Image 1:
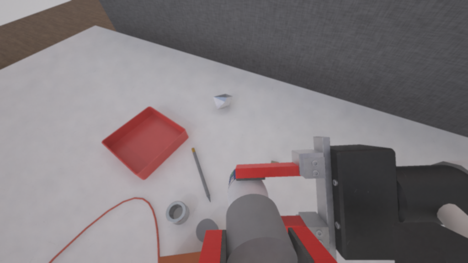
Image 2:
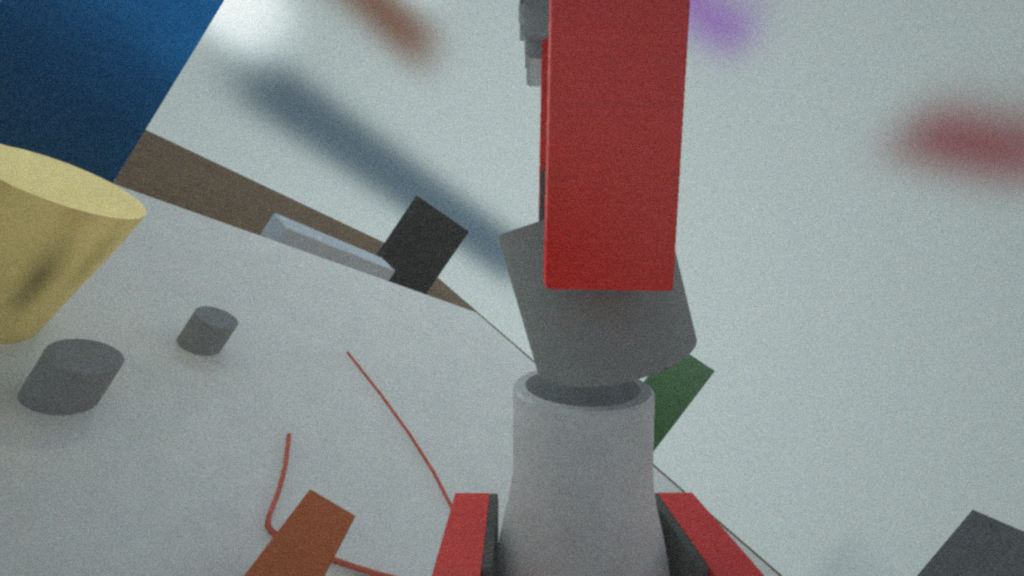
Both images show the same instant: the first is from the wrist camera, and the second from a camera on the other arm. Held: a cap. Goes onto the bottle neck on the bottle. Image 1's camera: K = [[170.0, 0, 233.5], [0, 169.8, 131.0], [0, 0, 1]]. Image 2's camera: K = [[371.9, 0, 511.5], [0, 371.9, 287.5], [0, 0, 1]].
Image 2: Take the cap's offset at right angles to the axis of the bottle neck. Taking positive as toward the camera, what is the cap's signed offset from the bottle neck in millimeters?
-1.9 mm
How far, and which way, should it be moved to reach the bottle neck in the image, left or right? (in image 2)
6.6 mm left
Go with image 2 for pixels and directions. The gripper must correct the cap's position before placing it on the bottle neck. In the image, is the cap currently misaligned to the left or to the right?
To the right
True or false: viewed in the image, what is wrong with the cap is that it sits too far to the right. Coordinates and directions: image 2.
True
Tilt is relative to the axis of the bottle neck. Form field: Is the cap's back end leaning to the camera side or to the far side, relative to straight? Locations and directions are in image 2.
The back end leans 6° to the camera side.
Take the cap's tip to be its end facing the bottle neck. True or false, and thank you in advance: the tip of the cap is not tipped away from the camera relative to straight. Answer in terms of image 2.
False
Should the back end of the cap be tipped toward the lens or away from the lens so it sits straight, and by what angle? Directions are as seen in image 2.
Away from the lens, 6°
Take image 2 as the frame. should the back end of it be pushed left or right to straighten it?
right
